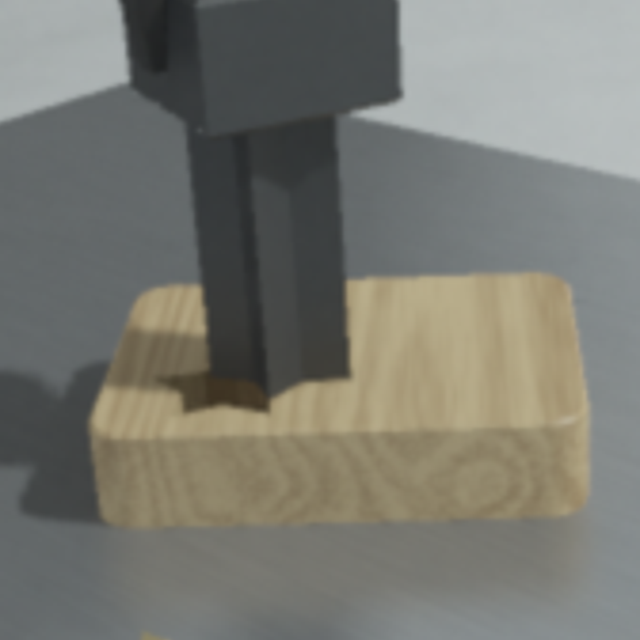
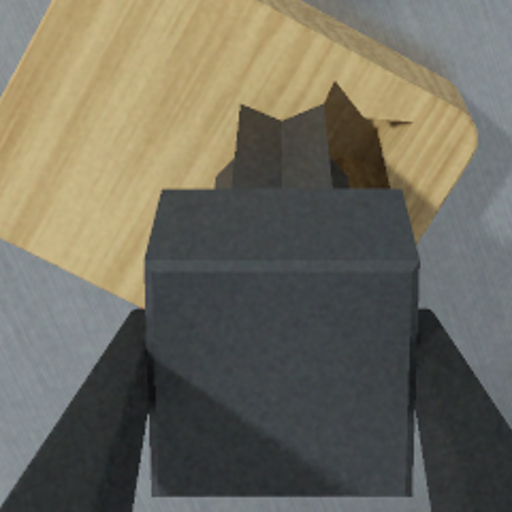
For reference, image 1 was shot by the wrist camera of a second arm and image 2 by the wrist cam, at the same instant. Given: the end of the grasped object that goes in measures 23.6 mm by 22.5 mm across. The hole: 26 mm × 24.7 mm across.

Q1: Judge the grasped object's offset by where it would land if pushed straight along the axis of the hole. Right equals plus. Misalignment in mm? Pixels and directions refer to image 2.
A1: -10.9 mm
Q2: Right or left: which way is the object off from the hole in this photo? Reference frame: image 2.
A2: It's off to the left.
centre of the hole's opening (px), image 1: (226,386)
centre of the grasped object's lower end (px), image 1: (285,368)
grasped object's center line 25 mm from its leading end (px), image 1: (273,225)
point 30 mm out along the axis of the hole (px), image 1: (209,211)
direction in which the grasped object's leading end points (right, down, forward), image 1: [0.06, 0.88, 0.47]
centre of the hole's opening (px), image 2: (342,152)
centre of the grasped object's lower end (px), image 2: (281,156)
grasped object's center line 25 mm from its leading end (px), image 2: (281,222)
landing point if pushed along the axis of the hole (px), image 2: (281,156)
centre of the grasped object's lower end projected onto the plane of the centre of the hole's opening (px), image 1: (285,369)
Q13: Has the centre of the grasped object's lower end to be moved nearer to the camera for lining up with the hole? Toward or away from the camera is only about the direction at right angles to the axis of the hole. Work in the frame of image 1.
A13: yes
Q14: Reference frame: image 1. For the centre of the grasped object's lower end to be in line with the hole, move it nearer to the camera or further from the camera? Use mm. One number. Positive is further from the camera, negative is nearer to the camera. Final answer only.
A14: -4.8
